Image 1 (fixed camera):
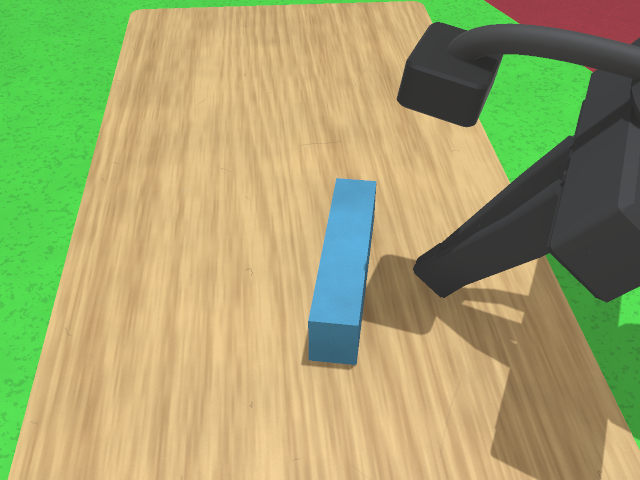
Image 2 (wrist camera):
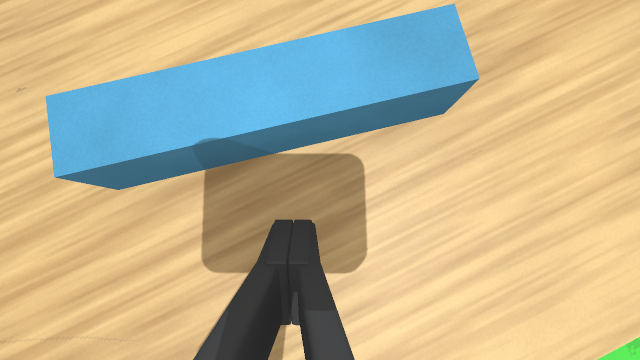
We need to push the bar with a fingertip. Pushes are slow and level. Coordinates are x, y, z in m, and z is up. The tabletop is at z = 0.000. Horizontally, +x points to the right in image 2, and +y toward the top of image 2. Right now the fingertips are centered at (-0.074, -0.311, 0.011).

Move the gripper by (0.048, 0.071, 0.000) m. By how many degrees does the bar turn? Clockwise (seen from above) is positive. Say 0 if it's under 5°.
-19

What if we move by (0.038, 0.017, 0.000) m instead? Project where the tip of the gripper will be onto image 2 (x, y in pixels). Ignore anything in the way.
(407, 198)
